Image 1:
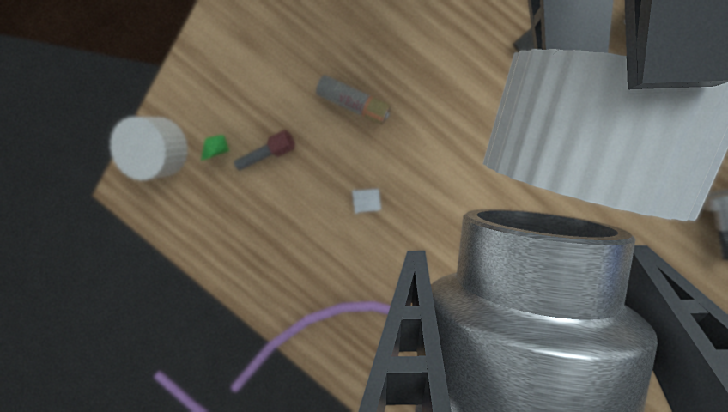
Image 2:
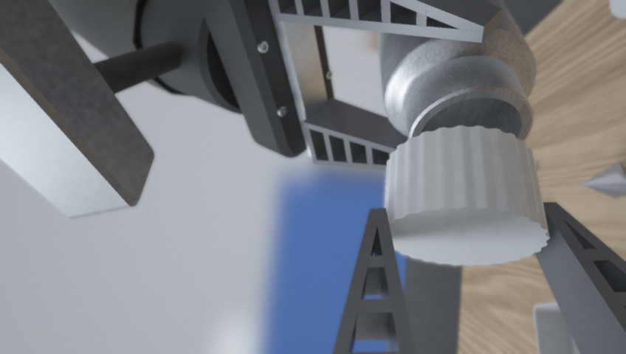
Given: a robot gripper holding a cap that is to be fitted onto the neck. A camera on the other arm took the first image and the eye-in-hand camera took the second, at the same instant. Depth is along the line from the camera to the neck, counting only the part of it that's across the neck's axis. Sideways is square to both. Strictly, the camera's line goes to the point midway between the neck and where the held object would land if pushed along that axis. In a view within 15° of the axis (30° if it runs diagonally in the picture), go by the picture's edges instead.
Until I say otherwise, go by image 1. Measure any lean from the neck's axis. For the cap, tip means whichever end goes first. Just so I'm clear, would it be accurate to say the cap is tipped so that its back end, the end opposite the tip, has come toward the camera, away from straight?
Yes
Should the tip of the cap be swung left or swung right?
It should be swung right.
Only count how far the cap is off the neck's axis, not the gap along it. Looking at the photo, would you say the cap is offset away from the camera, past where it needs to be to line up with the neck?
No
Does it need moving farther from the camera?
Yes.
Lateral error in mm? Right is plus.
6.7 mm
